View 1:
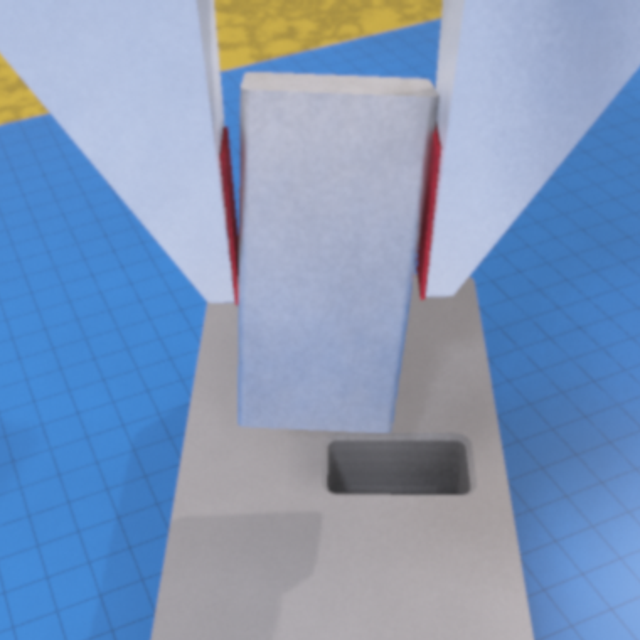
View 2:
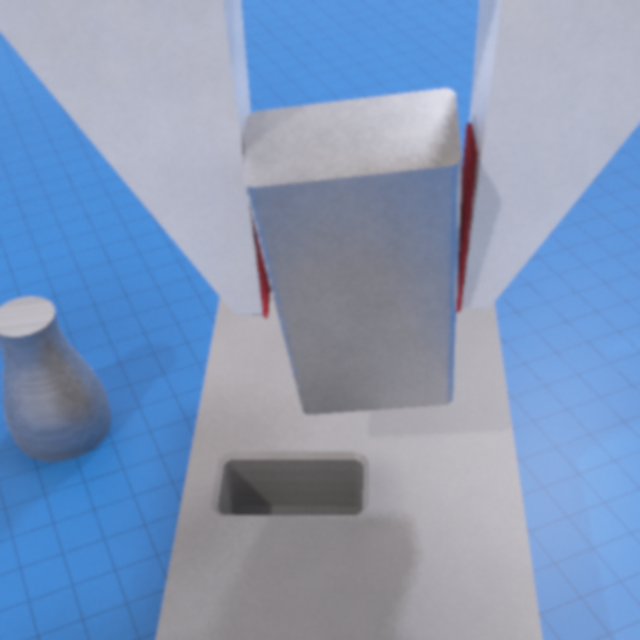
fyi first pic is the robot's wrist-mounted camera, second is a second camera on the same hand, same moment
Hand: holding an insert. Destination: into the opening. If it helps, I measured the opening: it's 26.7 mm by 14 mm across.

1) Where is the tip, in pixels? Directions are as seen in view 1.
x=314, y=410

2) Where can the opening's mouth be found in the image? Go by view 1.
x=397, y=463

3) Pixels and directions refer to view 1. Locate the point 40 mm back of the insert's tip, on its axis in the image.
x=332, y=161

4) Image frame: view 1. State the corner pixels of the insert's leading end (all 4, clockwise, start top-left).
x=241, y=388, x=387, y=395, x=393, y=433, x=236, y=426

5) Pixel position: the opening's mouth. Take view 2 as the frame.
x=291, y=482

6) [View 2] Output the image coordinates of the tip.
x=375, y=378

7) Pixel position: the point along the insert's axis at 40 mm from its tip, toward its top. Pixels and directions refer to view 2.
x=356, y=200

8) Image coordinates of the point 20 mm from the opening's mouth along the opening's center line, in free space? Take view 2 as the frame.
x=283, y=402

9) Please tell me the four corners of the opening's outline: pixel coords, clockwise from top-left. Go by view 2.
x=224, y=455, x=363, y=455, x=362, y=512, x=215, y=511

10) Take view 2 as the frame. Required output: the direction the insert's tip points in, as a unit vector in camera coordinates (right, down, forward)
[0.14, 0.42, 0.90]

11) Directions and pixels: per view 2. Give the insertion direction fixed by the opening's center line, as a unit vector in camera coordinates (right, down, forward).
[0.06, 0.63, 0.77]

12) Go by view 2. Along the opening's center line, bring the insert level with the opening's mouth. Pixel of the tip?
x=374, y=459

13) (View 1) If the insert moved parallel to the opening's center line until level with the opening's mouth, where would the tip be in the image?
x=316, y=487

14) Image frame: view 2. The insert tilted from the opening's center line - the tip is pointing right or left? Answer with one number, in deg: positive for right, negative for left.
+5

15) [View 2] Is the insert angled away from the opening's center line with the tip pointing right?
Yes

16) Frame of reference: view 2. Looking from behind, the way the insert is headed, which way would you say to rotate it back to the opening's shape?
Clockwise.

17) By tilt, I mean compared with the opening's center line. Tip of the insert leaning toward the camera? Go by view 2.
No

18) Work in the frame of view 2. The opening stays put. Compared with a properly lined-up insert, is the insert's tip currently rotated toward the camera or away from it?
The tip is rotated 14° away from the camera.

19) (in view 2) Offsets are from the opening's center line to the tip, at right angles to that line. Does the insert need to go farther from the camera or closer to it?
Closer to the camera, by 5 mm.

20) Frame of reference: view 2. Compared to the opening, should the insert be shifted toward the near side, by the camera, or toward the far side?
Toward the near side, 5 mm.
